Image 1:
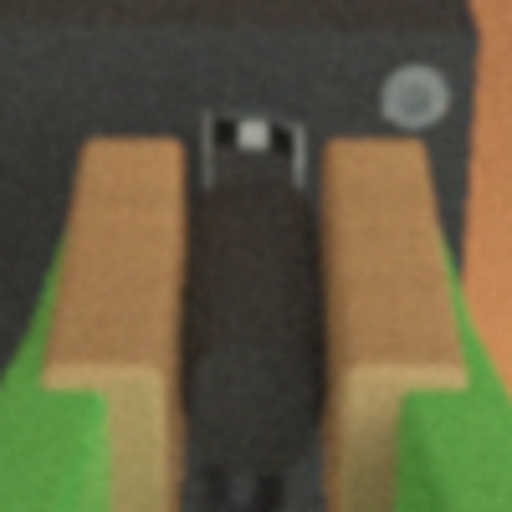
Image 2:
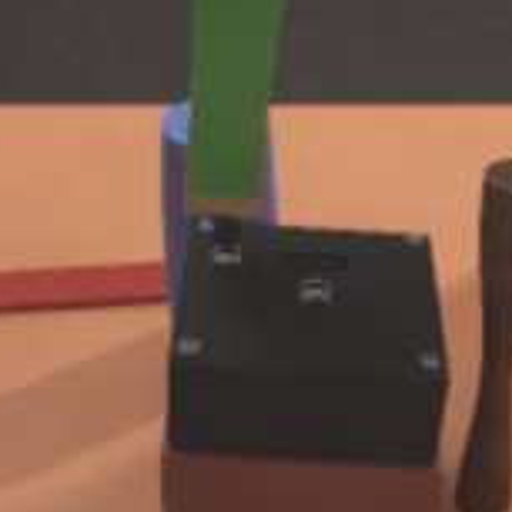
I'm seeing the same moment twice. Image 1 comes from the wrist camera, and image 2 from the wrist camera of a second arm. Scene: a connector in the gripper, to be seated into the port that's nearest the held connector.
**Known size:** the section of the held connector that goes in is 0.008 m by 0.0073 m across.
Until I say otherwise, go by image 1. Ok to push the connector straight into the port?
No. Tilt the connector's rear end 4.2° away from the camera, pivoting on its leading end. Then push it straight in.
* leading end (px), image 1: [252, 189]
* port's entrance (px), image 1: [252, 160]
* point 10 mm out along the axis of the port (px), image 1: [252, 214]
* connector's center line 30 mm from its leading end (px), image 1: [253, 361]
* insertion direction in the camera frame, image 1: [0.00, -0.31, 0.95]
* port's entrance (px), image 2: [226, 254]
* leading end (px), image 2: [227, 239]
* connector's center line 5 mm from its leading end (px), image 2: [226, 225]
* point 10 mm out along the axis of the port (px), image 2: [227, 227]
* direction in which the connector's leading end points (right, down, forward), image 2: [-0.04, 0.90, 0.44]
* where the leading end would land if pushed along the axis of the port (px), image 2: [226, 254]
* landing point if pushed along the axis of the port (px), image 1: [252, 160]
